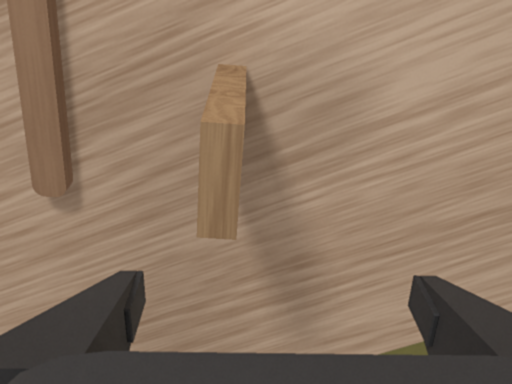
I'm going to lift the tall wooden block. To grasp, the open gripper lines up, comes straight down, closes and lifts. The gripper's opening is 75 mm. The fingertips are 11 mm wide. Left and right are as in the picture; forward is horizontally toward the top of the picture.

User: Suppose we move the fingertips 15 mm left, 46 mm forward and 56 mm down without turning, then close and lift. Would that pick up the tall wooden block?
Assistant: No.
